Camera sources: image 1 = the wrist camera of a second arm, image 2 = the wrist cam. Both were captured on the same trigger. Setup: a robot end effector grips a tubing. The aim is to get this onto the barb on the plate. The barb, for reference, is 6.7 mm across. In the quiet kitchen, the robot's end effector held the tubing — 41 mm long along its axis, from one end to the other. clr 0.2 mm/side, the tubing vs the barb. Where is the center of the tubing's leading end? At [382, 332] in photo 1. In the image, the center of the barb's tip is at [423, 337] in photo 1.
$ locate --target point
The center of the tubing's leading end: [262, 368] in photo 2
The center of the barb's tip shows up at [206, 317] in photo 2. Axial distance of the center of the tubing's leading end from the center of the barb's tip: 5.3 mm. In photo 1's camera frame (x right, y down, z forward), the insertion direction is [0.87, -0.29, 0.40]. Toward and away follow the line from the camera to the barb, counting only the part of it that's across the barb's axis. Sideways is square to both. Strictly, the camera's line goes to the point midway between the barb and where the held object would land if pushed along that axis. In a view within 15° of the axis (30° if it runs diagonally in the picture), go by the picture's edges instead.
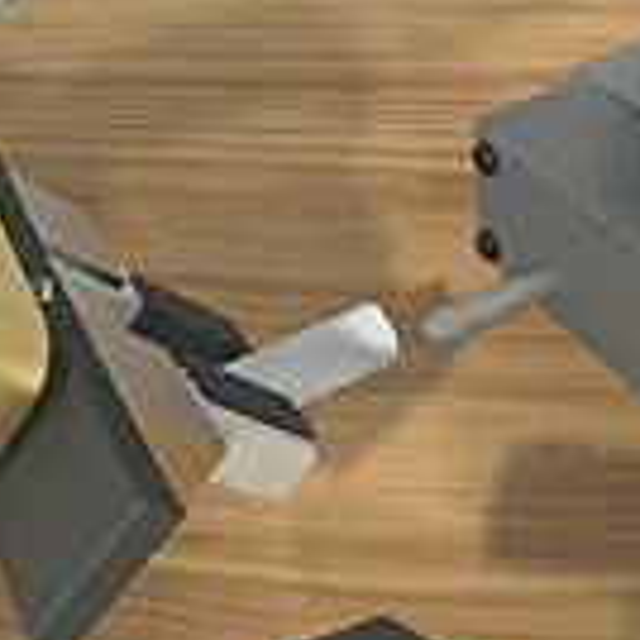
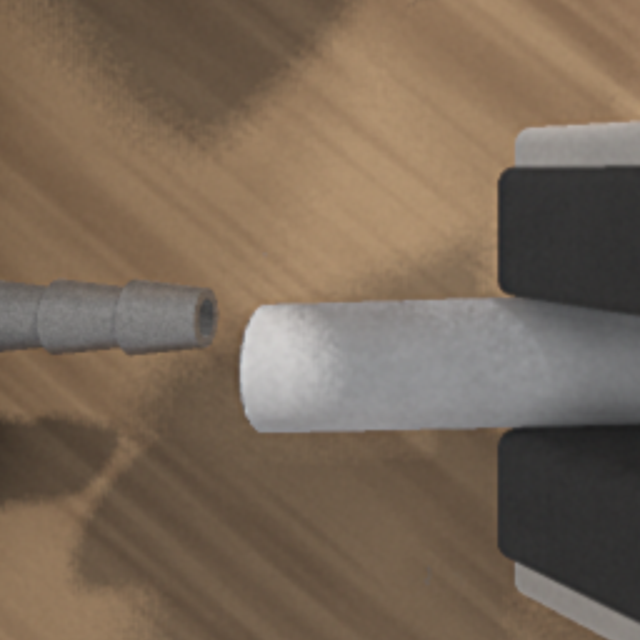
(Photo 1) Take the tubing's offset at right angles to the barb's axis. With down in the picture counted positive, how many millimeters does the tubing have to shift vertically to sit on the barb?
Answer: 3.6 mm

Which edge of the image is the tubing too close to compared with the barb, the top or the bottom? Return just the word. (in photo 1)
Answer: top
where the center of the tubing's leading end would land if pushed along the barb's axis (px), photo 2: [201, 367]
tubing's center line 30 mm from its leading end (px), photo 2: [610, 359]
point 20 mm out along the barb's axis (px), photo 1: [315, 384]
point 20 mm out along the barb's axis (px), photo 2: [433, 319]
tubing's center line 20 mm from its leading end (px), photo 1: [275, 380]
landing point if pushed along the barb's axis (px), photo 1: [409, 320]

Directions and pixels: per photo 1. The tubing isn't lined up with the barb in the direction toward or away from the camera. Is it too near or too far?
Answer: Too far

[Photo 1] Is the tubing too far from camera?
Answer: Yes
